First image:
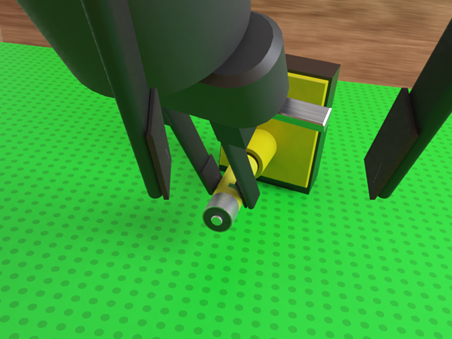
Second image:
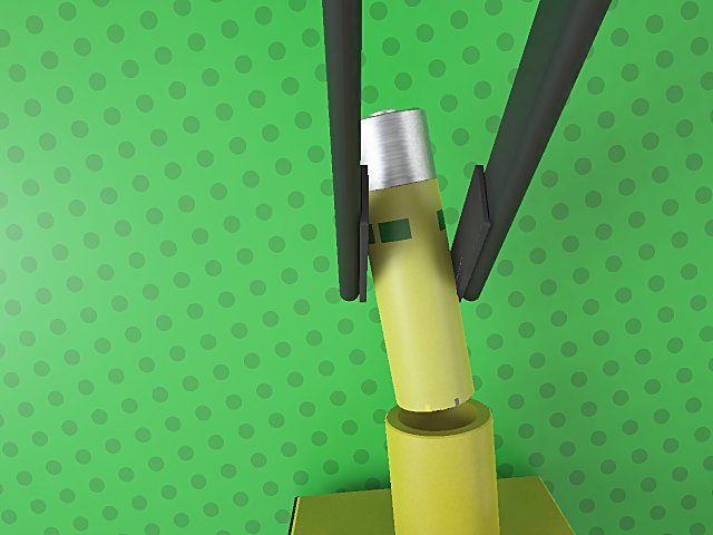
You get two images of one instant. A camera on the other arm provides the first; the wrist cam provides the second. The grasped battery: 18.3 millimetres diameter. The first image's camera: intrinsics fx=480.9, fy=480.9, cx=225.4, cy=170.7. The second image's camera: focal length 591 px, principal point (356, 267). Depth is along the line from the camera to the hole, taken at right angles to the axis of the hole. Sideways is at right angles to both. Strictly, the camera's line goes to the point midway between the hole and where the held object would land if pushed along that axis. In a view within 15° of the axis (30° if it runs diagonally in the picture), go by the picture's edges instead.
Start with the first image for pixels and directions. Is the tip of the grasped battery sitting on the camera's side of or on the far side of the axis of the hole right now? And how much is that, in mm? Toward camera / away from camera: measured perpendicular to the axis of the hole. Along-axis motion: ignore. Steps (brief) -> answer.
The first image: tip at (244, 165), hole at (245, 163)
The second image: tip at (435, 396), hole at (437, 413)
Let g be the gap along the axis, d the offset away from the first image's camera, and s the offset to the right in the first image
s ≈ -0.2 mm
In the first image it looks 1.6 mm out along the axis: 0.55 g + 0.83 d = 1.6
In the second image it looks 4.0 mm out along the axis: 0.92 g + 0.37 d + 0.13 s = 4.0
Solving: g = 4.9 mm, d = -1.3 mm
Final answer: Camera's side, 1.3 mm

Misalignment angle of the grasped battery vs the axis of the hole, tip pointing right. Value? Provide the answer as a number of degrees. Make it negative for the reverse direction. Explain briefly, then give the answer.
Tip at (244, 165)
50 mm back along its center line: (224, 205)
If it were straight, that would be at (216, 203)
The difference has a component of 7.8 px right
At about 1.68 px/mm, that's 7.8 / 1.68 = 4.6 mm
Its tail end leans asin(4.6 / 50) = 5° that way, so its tip points left
Final answer: -5
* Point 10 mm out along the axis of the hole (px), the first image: (241, 170)
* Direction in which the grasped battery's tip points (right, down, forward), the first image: [0.27, -0.48, 0.83]
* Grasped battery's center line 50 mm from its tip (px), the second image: (396, 185)
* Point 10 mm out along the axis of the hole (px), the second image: (434, 373)
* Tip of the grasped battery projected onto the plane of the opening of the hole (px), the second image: (436, 415)
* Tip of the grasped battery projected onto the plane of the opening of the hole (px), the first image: (246, 162)

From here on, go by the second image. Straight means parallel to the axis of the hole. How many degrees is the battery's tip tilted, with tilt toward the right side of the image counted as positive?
6°

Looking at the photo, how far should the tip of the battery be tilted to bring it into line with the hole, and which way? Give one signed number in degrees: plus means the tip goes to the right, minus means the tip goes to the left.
-6°
